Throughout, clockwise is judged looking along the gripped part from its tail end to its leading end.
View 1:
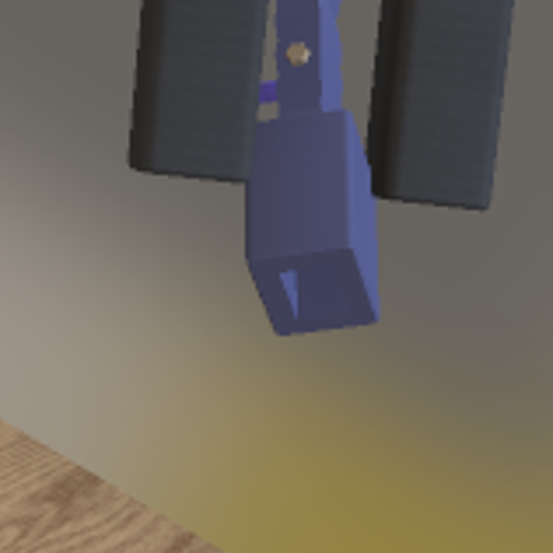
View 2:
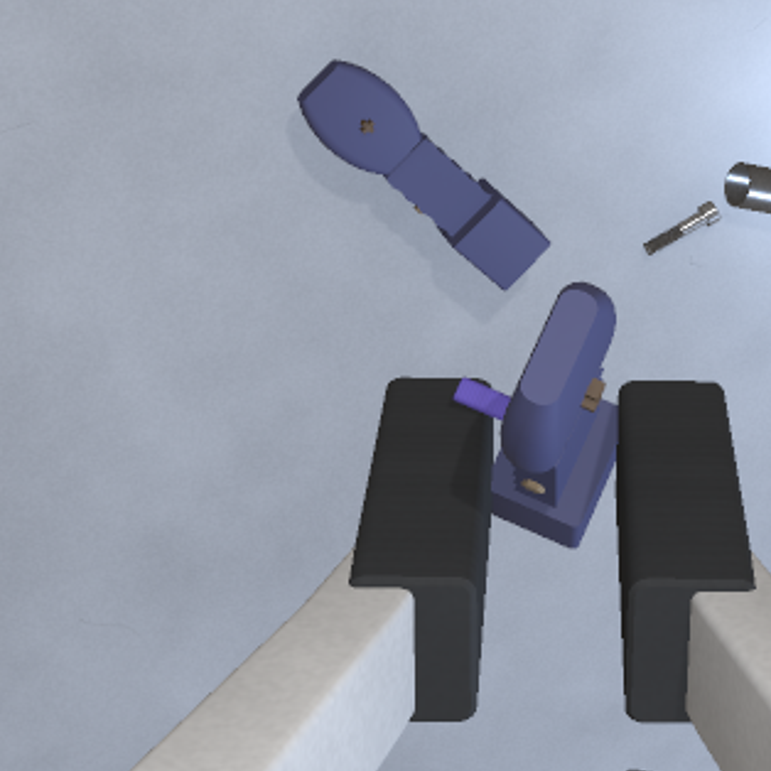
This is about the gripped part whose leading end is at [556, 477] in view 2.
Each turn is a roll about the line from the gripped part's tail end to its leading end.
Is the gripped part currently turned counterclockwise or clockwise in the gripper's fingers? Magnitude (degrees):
clockwise, 23°
